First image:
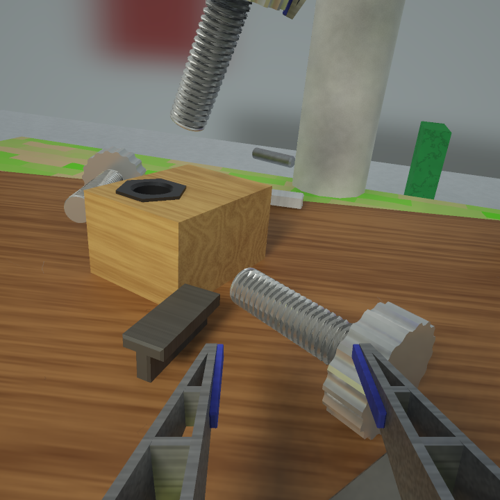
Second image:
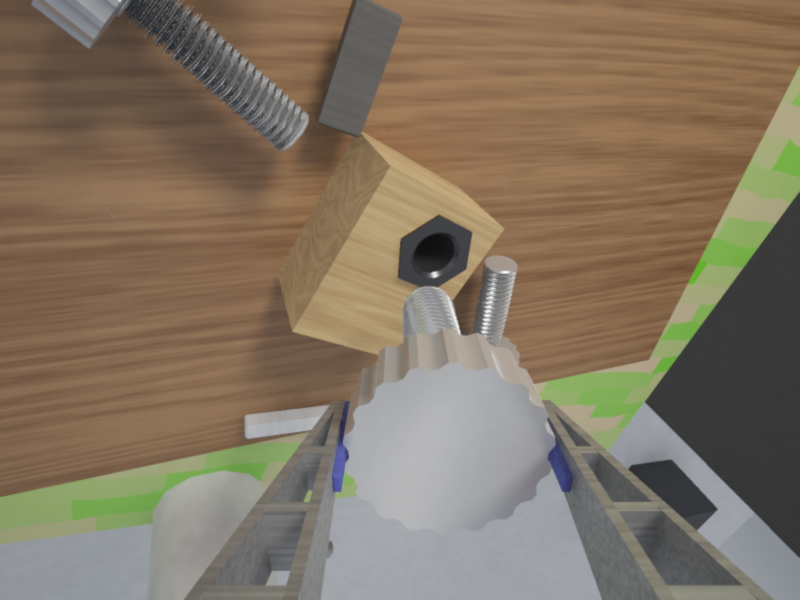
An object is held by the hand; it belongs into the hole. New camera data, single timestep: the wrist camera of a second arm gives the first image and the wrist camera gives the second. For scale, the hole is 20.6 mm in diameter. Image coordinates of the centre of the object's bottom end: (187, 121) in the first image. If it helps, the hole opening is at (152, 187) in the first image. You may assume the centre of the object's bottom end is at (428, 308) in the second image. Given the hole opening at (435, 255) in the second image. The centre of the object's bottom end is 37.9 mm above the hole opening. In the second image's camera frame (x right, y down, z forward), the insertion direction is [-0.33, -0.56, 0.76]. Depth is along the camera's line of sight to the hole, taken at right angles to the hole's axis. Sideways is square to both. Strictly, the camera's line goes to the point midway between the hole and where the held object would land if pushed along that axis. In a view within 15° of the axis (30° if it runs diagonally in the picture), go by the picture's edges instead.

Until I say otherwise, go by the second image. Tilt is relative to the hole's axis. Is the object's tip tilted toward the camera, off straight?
No.
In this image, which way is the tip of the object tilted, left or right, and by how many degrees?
Right, 8 degrees
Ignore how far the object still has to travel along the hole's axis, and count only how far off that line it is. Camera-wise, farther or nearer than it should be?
Nearer
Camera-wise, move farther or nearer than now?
Farther
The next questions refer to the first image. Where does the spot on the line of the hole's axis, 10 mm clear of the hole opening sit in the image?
(151, 170)
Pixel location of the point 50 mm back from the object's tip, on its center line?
(221, 25)
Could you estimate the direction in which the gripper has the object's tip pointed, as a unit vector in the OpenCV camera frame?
[-0.39, 0.70, 0.60]
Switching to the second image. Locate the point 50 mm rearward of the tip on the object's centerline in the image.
(437, 375)
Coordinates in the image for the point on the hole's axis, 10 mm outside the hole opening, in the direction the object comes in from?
(444, 266)
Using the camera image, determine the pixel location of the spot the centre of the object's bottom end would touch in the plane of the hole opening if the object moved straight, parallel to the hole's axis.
(396, 260)
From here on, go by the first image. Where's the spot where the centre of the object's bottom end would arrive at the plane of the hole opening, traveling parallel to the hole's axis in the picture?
(186, 191)
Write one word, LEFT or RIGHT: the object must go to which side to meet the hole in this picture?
LEFT
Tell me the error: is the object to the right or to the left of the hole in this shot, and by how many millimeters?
To the right, 18.7 millimeters
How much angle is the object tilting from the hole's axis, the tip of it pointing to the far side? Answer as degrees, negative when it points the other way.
18
